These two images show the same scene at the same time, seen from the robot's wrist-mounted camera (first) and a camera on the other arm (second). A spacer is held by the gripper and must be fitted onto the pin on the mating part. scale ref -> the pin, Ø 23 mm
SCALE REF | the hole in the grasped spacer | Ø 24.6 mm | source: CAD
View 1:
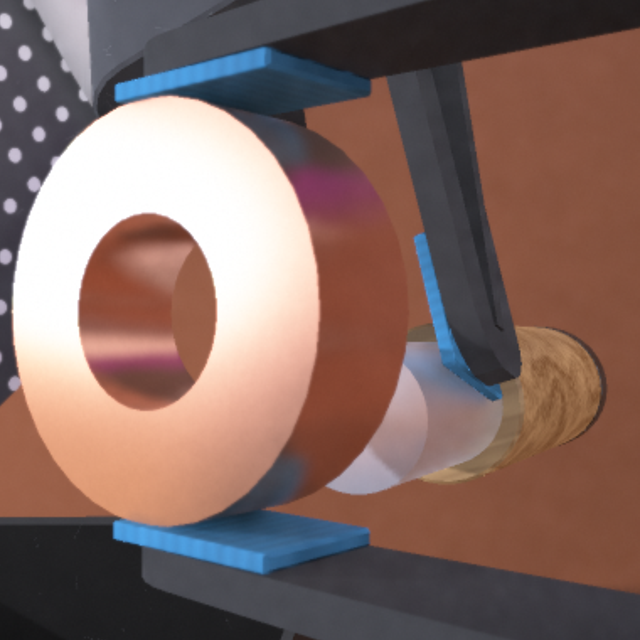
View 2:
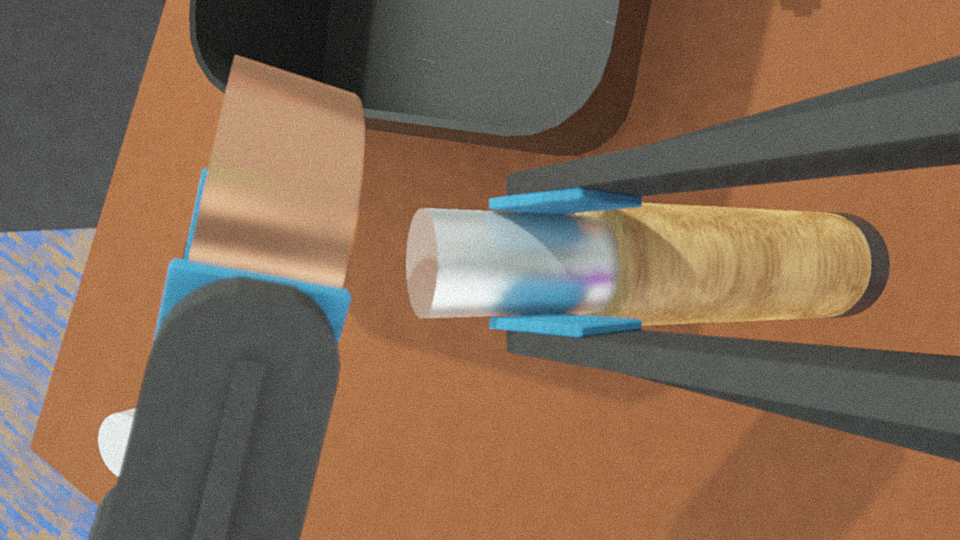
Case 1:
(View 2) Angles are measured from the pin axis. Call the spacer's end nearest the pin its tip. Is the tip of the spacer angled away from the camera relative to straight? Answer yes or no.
yes

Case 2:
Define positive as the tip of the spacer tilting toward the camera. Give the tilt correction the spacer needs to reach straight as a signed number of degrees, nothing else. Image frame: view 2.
3

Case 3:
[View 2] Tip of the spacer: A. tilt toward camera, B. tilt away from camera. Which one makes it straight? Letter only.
A

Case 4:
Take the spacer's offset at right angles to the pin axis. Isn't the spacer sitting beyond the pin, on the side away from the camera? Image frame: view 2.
No

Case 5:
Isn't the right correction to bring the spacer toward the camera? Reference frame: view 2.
No

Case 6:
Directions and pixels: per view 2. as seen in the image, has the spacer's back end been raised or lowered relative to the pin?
it's been raised.

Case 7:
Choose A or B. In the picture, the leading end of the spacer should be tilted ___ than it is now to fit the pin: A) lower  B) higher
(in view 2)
B

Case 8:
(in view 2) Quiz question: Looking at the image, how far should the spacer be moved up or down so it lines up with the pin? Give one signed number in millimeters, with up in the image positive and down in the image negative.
-2.1 mm

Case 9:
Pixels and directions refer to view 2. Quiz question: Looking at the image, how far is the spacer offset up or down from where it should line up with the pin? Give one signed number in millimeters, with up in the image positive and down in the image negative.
+2.1 mm

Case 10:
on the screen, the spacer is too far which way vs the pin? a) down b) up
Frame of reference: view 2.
b
